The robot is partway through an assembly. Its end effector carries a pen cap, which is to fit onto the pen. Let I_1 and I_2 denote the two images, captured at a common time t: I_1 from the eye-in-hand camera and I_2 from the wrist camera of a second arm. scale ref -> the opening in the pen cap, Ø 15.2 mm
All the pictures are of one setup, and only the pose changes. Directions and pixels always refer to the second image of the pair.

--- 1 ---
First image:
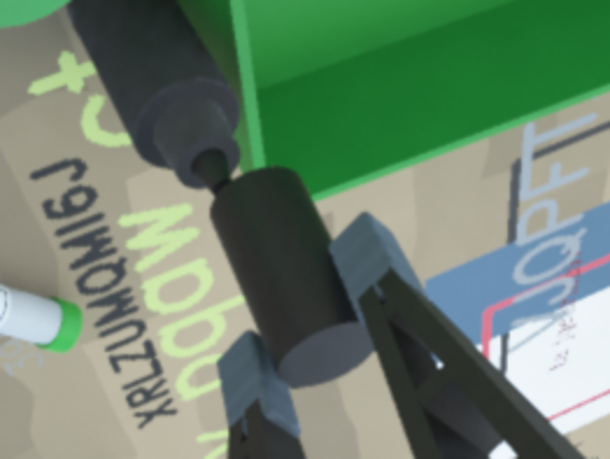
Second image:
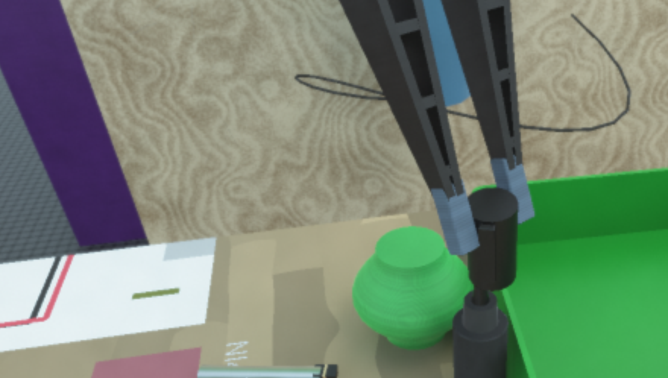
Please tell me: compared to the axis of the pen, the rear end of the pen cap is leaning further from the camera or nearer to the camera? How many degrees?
nearer, 7°

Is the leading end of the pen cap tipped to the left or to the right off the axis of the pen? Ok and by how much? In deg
right, 1°
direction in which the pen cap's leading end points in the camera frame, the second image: [0.06, 0.70, 0.72]

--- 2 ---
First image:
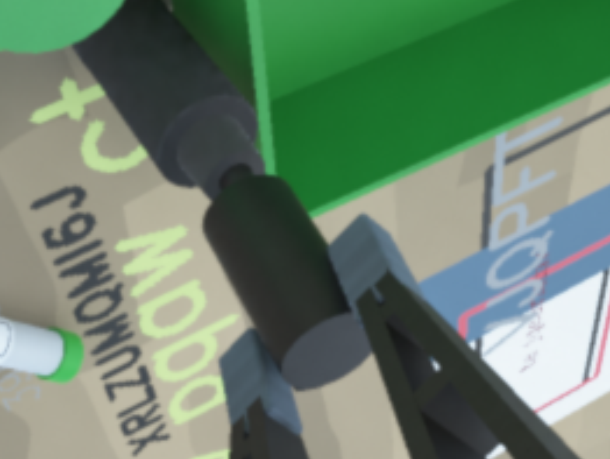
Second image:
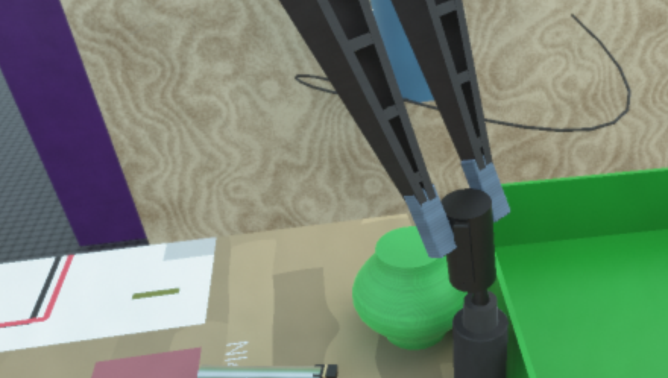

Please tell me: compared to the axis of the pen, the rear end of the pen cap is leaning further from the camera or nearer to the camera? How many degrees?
nearer, 3°

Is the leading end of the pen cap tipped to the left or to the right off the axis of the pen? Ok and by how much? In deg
right, 4°
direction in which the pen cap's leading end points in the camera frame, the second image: [0.10, 0.75, 0.65]

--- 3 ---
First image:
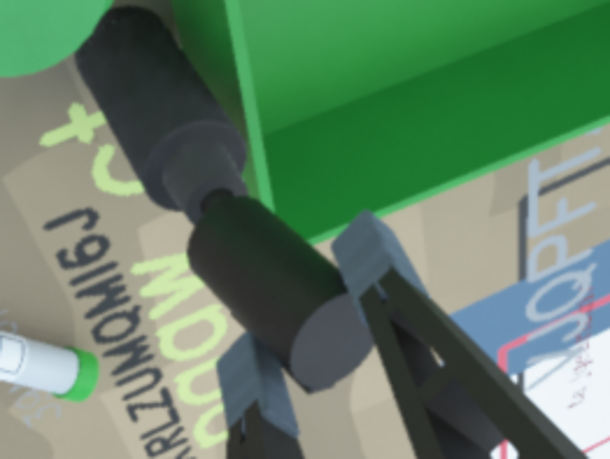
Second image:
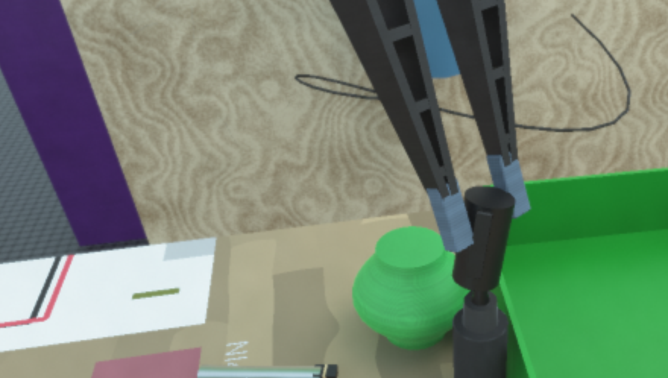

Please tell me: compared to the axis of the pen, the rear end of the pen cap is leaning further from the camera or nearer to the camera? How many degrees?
further, 7°

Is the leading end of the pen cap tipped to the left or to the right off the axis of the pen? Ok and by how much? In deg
left, 8°
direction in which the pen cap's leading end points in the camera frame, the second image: [-0.12, 0.85, 0.52]

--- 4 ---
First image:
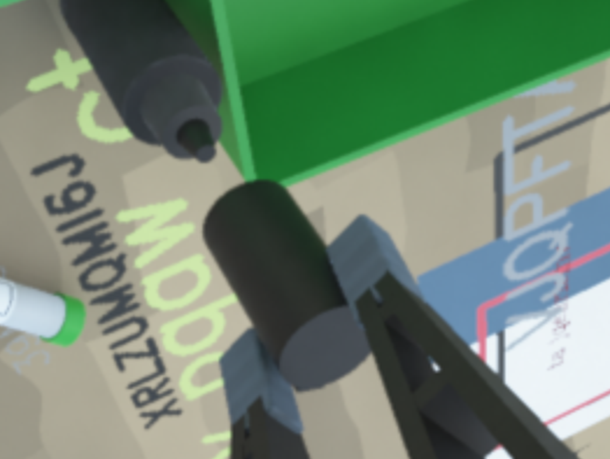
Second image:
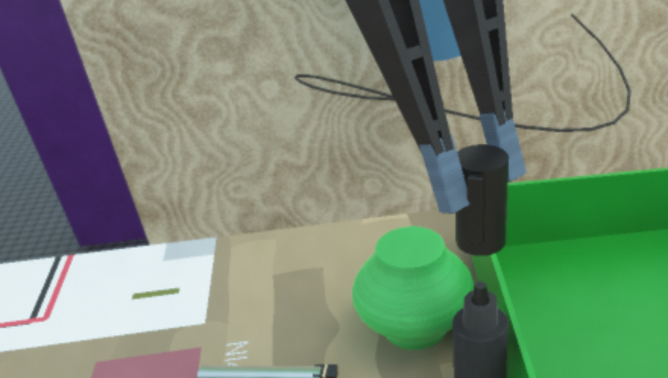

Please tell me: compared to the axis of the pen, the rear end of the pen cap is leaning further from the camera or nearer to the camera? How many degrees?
0°

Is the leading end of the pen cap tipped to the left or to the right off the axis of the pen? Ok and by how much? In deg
0°
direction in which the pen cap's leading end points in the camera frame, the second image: [0.03, 0.78, 0.62]

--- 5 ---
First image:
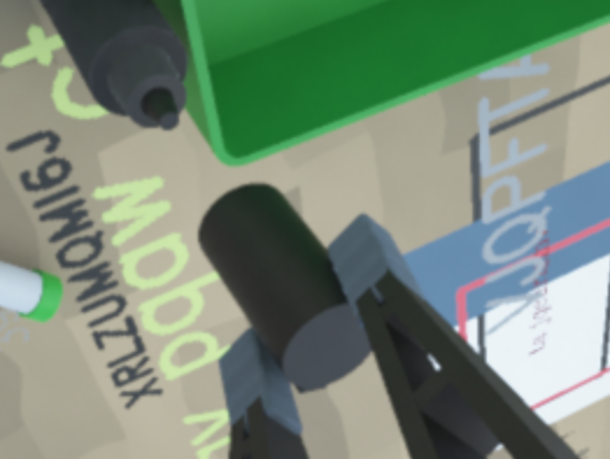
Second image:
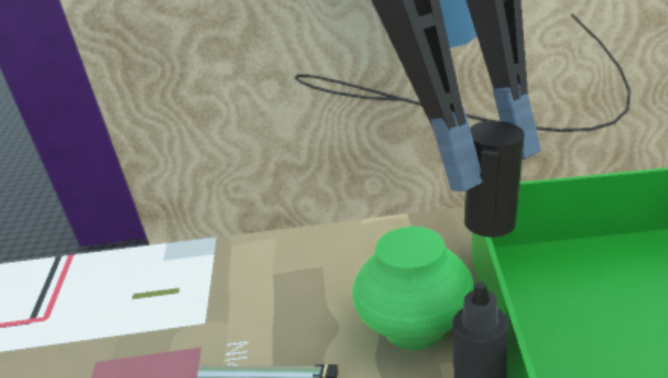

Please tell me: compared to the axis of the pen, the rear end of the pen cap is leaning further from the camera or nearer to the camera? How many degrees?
further, 1°

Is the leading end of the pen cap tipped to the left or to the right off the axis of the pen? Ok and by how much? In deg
left, 2°
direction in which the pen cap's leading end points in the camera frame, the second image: [-0.01, 0.79, 0.61]
